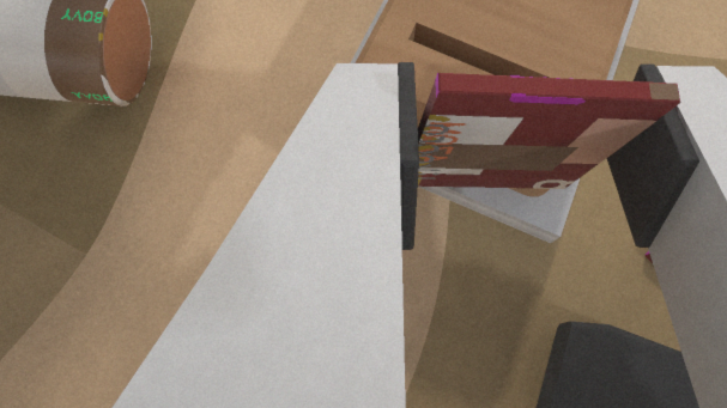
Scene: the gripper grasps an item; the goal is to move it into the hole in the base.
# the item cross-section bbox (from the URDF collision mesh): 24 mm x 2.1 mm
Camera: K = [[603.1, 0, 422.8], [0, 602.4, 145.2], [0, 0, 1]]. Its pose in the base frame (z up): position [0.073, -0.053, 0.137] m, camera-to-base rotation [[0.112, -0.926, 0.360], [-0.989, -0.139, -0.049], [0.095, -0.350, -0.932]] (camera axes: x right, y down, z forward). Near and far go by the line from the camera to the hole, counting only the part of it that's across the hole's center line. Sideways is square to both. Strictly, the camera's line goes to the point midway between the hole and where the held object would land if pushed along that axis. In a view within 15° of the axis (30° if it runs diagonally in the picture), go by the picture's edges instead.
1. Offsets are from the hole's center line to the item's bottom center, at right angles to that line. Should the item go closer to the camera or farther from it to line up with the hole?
Farther
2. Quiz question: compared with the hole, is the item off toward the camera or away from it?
Toward it
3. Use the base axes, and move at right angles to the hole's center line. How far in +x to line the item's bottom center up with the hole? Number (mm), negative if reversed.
21
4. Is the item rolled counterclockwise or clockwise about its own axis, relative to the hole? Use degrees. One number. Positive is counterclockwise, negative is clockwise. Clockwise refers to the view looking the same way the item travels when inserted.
24
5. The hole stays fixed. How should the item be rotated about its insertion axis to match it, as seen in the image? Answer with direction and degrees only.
clockwise 24 degrees
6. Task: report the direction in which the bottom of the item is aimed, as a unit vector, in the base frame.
[0.01, 0.04, -1.00]
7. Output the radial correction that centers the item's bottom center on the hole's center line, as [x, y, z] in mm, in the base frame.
[20.9, 1.1, 0.0]
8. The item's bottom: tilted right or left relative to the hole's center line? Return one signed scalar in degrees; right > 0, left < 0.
-3
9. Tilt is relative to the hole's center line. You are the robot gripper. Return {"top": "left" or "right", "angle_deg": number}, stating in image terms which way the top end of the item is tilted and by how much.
{"top": "right", "angle_deg": 3}
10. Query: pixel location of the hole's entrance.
(484, 60)
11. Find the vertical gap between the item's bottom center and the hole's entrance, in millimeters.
2 mm
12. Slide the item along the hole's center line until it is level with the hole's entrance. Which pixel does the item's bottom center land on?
(481, 185)
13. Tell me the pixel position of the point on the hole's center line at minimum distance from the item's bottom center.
(487, 54)
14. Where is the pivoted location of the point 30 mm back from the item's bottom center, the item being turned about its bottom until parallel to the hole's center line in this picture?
(542, 90)
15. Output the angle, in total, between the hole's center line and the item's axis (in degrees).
3°
